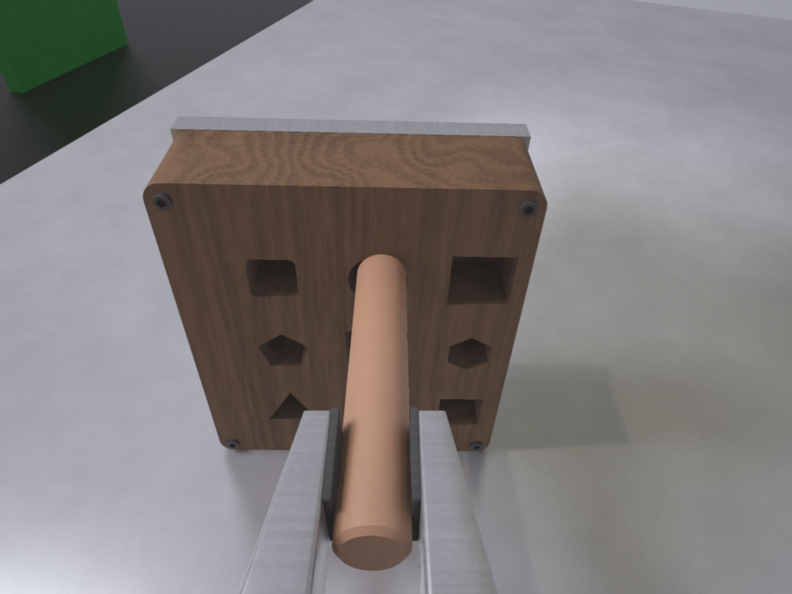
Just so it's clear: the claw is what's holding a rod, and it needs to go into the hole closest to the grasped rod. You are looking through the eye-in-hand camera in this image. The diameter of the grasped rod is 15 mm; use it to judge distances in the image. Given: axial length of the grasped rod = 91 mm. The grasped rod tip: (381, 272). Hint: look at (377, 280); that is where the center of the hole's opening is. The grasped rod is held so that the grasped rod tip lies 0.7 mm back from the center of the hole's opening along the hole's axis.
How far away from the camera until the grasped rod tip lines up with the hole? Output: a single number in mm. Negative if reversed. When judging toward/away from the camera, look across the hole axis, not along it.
4
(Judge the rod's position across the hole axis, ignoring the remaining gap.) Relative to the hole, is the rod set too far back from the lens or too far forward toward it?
Too far forward toward the lens, 4 mm.
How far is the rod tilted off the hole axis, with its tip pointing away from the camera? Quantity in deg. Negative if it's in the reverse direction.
5
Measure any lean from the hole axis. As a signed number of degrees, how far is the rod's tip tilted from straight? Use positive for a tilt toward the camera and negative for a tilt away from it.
-5°
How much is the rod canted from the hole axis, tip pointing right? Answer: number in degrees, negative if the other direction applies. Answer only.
1
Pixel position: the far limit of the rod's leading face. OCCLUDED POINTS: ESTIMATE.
(381, 288)
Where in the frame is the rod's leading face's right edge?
(401, 273)
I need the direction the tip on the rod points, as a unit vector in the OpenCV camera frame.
[0.00, -0.61, 0.79]
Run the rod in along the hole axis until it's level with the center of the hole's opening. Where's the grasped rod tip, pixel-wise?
(381, 271)
